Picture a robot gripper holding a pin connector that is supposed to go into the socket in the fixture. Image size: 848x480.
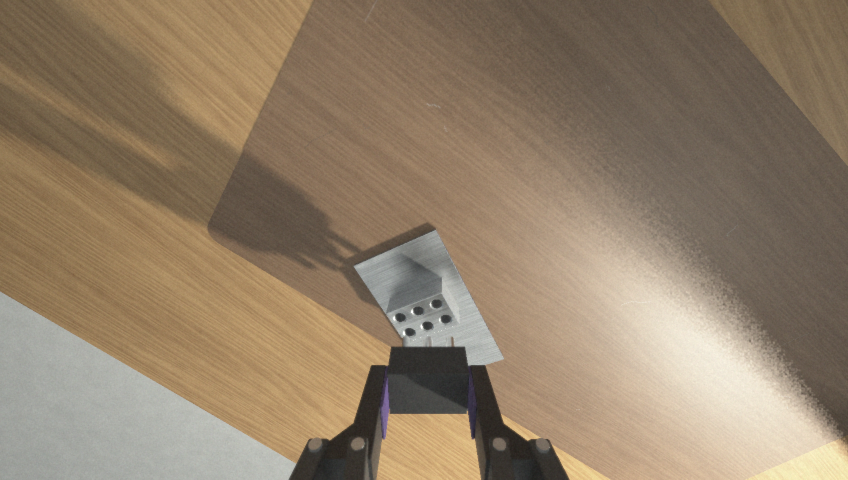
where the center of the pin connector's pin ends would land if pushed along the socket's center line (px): (429, 329)
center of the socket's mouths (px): (422, 319)

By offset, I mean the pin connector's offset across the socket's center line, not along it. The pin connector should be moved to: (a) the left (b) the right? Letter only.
a
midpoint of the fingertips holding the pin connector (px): (428, 380)

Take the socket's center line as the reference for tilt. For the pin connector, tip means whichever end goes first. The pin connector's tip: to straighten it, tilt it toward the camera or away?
Toward, by 4°.

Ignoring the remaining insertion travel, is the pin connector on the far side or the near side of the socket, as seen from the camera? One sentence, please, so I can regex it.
It is on the far side.

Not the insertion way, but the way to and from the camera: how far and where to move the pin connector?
7 mm closer to the camera

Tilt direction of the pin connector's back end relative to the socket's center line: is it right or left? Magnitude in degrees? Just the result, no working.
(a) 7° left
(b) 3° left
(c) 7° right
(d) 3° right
d

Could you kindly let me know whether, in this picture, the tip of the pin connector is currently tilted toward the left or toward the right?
The tip is tilted toward the left.
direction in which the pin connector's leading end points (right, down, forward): [0.01, -0.37, 0.93]

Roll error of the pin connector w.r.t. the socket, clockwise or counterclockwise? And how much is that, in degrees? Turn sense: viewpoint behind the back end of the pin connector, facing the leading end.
26° clockwise
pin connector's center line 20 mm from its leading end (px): (428, 376)
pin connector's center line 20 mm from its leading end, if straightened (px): (426, 378)

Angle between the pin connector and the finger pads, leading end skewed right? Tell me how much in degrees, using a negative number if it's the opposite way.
0
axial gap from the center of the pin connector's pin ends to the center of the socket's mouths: 16 mm
